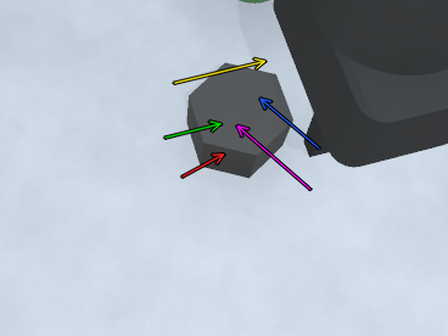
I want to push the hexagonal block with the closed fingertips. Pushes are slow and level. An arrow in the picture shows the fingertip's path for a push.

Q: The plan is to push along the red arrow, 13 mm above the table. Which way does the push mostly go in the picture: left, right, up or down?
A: right

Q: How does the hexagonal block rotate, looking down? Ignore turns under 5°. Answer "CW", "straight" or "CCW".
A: CCW
